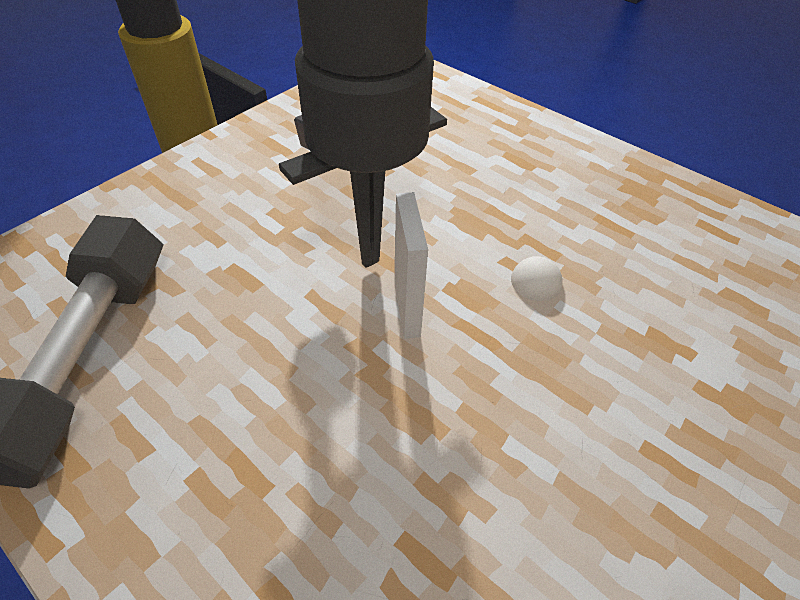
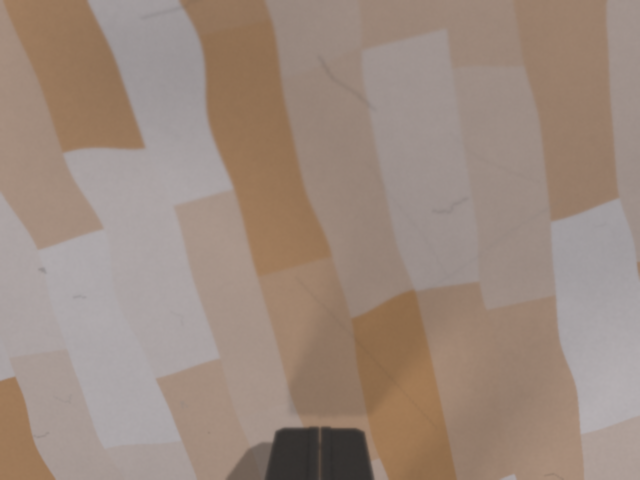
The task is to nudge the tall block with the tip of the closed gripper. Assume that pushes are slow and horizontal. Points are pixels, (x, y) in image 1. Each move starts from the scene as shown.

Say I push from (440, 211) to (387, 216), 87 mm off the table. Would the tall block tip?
Yes

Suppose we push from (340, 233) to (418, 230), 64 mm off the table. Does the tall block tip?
Yes.
